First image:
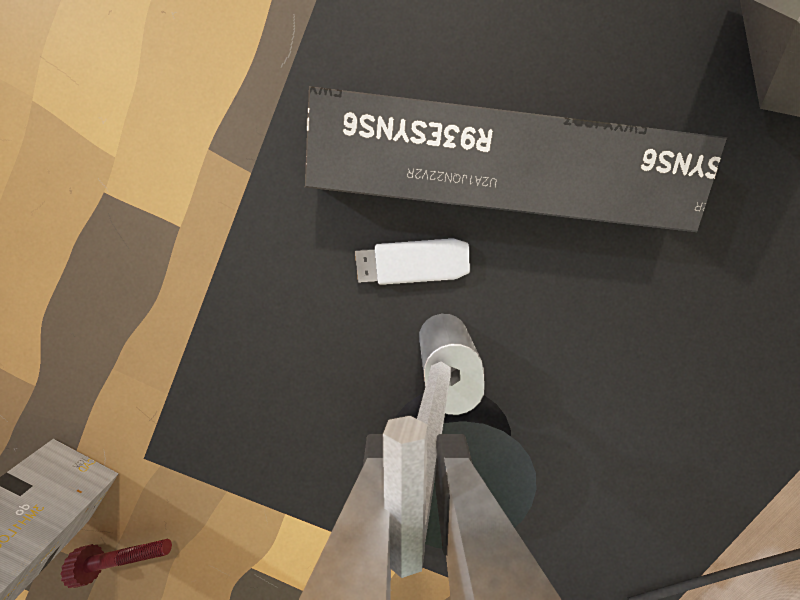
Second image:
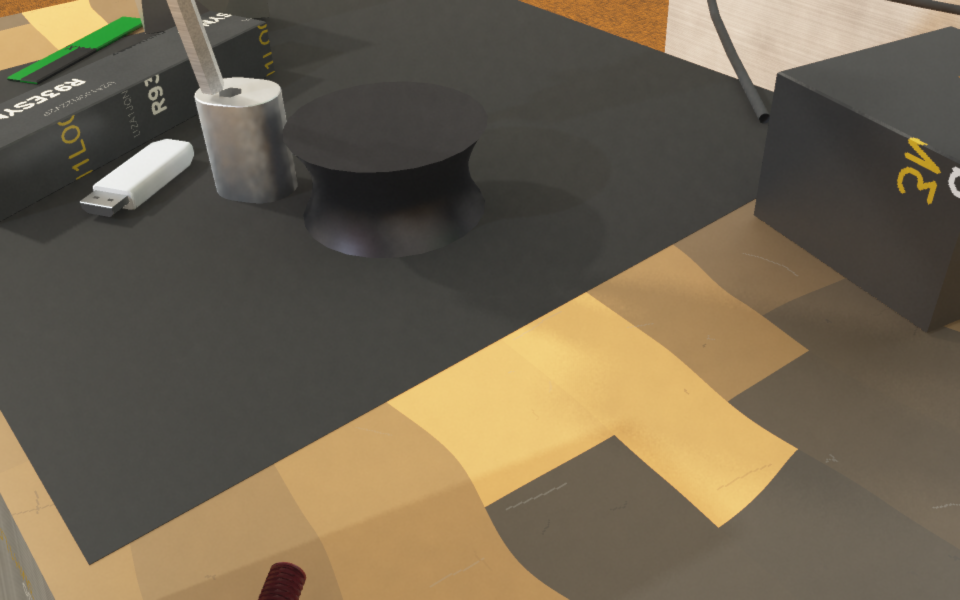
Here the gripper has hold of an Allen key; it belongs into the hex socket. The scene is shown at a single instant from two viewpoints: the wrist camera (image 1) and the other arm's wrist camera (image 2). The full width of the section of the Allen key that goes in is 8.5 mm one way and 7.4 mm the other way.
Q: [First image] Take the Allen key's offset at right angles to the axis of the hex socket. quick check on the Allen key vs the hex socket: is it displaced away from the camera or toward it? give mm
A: toward the camera, 4 mm
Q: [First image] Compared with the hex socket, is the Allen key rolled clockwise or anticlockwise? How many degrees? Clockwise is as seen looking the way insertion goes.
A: 7° clockwise
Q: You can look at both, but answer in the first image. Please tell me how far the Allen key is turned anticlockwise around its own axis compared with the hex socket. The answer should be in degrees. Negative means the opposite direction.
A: -7
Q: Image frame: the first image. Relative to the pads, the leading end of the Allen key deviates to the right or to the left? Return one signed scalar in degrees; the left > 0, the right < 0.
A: -11
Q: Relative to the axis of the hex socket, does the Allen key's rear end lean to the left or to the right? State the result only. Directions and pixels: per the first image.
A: left
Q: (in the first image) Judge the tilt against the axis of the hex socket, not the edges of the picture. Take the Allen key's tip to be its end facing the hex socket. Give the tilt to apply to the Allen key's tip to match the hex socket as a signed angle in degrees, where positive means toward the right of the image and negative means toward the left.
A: -11°
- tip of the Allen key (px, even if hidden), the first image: [440, 371]
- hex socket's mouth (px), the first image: [450, 376]
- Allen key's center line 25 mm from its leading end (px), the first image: [433, 406]
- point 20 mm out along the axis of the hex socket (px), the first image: [457, 403]
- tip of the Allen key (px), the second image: [213, 89]
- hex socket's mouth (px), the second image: [230, 92]
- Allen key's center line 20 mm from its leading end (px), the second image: [194, 37]
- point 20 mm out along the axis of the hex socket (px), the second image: [218, 36]
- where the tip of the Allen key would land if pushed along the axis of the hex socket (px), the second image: [215, 95]
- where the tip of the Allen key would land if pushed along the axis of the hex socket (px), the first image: [440, 368]
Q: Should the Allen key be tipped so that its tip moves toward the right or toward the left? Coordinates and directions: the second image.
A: Its tip should move toward the left.
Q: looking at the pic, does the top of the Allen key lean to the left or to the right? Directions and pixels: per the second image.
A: left
